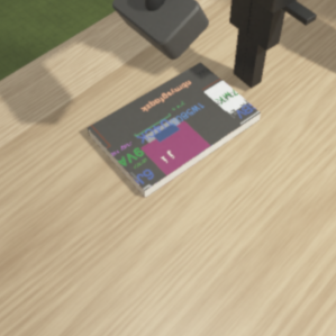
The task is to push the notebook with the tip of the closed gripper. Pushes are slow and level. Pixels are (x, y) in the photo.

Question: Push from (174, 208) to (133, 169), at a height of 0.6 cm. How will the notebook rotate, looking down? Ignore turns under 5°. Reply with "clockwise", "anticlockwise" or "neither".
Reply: clockwise
